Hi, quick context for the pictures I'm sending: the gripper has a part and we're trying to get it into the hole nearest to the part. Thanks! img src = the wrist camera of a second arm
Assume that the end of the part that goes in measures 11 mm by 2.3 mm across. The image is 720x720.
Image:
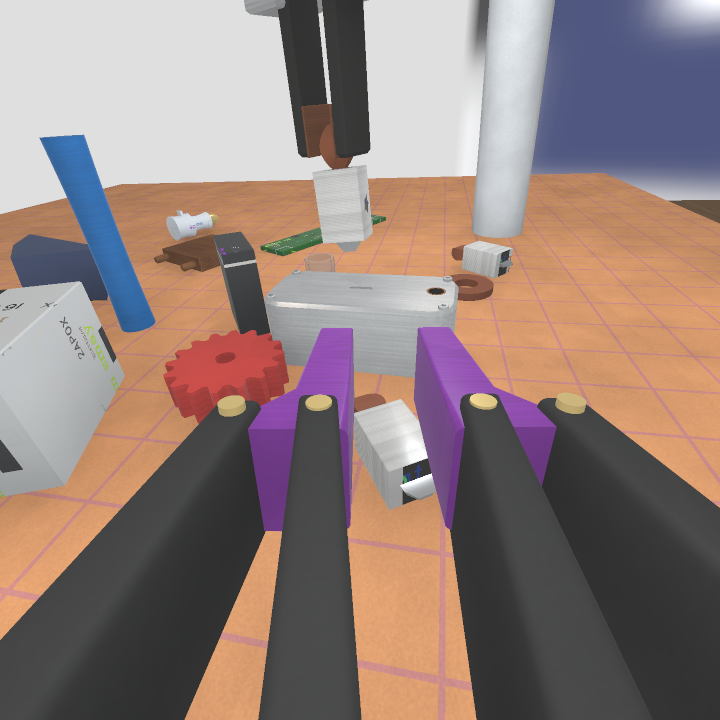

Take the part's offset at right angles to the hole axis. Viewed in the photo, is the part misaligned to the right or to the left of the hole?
Left
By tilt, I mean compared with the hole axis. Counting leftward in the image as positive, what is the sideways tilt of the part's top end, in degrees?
3.6°
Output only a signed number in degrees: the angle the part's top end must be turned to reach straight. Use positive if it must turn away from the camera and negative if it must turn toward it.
-5.3
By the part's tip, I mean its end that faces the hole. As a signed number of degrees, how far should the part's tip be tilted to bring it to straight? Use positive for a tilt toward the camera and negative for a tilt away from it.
-5.3°
